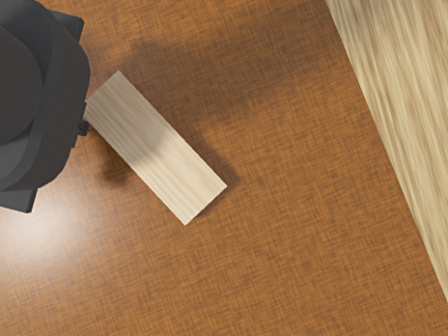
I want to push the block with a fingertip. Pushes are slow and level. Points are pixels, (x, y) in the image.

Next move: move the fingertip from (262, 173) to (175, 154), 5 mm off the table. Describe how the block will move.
It slides, and turns clockwise by about 15° (seen from above).
